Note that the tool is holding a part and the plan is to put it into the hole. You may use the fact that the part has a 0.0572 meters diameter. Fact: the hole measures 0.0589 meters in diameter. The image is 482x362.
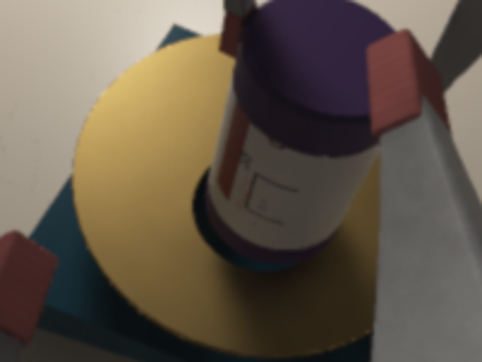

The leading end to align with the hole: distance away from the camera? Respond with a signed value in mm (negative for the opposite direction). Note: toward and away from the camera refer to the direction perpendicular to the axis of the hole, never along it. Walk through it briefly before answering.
Leading end at [273, 204], hole at [261, 207]
Gap along the axis ≈ 6.7 mm
Pushed straight in, it lands at [270, 212]
Its miss has a component of 1.6 px closer to the camera
Scale that way ≈ 2.03 px/mm
Offset = 1.6 / 2.03 = 0.8 mm
So: 0.8

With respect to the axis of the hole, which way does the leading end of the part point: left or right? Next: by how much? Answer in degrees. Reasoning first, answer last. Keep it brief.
Leading end at [273, 204]
50 mm back along its center line: [299, 134]
If it were straight, that would be at [297, 138]
The difference has a component of 0.6 px right
At about 2.74 px/mm, that's 0.6 / 2.74 = 0.2 mm
Its tail end leans asin(0.2 / 50) = 0° that way
So: 0 degrees

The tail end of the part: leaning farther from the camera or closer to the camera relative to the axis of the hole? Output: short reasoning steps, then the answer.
If it were straight, the part would be seen about 31° from end-on
It's seen about 33° from end-on
Its tail end leans 33 - 31 = 2° farther from the camera, so its leading end points closer to the camera
So: farther

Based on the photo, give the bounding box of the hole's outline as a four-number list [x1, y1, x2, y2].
[191, 150, 327, 271]

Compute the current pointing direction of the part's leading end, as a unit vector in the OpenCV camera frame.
[-0.25, 0.59, 0.77]

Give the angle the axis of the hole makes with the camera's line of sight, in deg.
30
